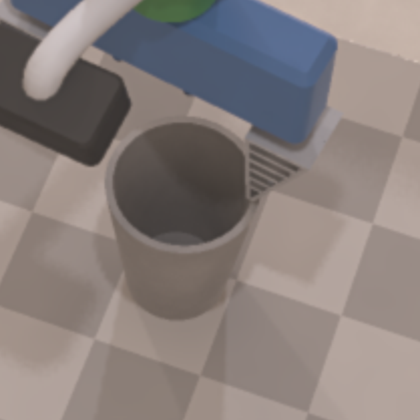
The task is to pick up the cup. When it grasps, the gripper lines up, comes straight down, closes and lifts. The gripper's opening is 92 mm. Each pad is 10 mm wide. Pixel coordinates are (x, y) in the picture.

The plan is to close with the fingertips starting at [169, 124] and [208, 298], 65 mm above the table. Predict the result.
It's held firmly, and lifts cleanly.
